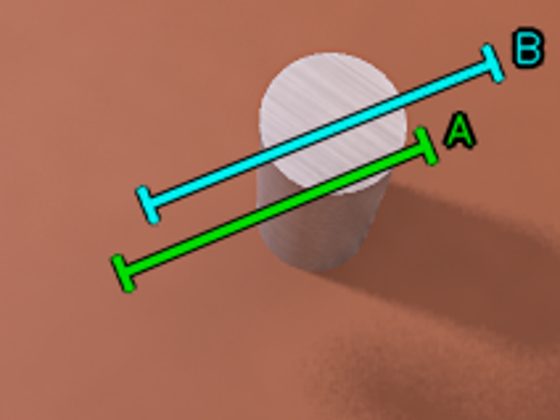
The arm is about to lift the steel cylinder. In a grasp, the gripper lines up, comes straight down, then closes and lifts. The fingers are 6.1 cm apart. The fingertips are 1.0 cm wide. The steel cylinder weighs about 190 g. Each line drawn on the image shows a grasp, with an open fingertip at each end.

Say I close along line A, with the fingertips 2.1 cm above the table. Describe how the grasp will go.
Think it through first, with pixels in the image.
Open fingertips: [123, 273] and [426, 146]
Way in: clear.
The fingers overlap it by 3.6 cm from their tips.
Width at the pads: 2.2 cm
Once gripped, the pads press on it head-on.
Weight: about 190 g
Center of mass: [321, 173], 0.1 cm horizontally from the middle of where it's gripped
The pads can hold that.
Answer: It's held firmly, and lifts cleanly.
